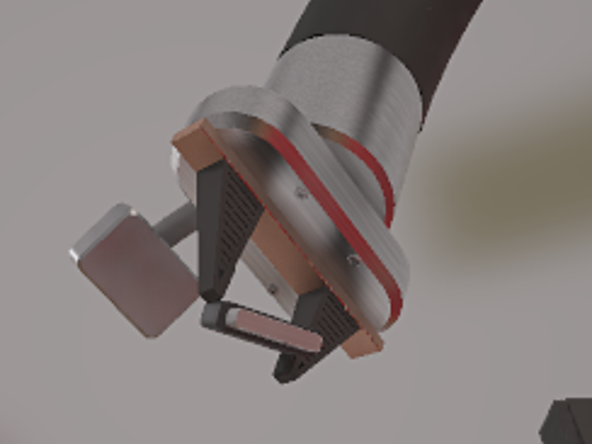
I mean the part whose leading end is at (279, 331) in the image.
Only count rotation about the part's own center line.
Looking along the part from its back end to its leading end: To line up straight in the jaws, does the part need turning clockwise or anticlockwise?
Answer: anticlockwise
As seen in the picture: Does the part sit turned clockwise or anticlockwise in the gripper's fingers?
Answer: anticlockwise
